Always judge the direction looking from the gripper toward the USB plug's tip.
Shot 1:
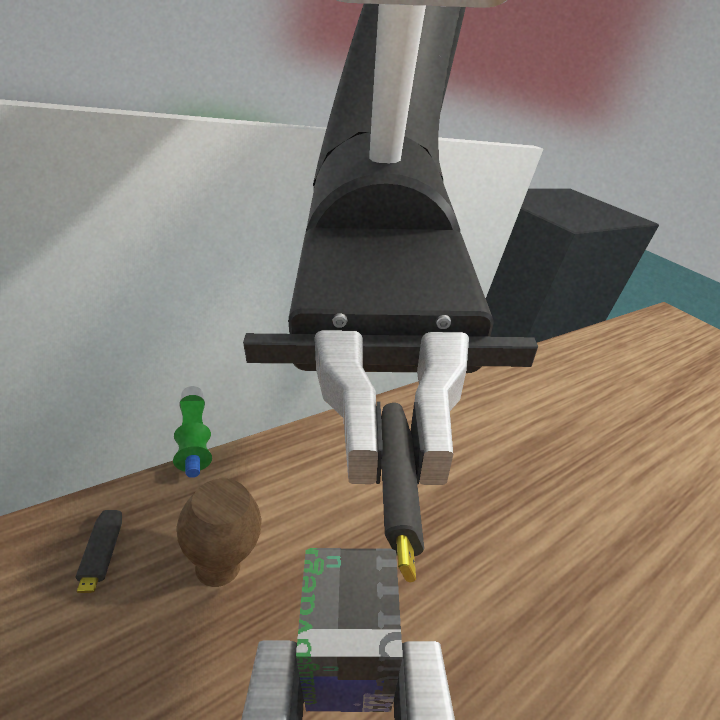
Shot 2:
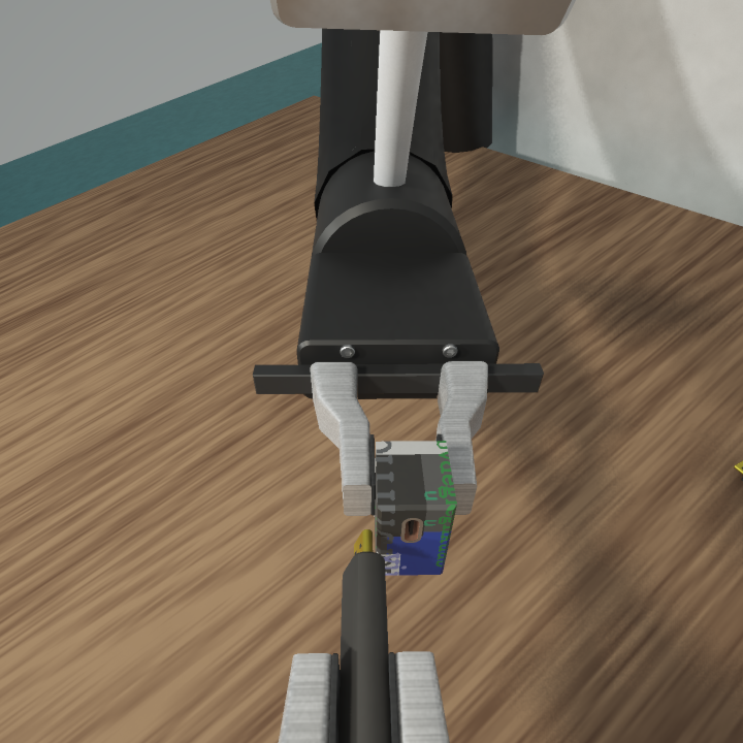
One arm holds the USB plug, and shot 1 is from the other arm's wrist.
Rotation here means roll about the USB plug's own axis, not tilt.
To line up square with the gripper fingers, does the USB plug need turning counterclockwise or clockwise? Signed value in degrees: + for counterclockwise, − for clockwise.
18.7
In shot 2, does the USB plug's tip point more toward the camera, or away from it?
Away
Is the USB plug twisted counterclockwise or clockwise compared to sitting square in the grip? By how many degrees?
Clockwise, 18.7 degrees
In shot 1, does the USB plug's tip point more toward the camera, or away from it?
Toward
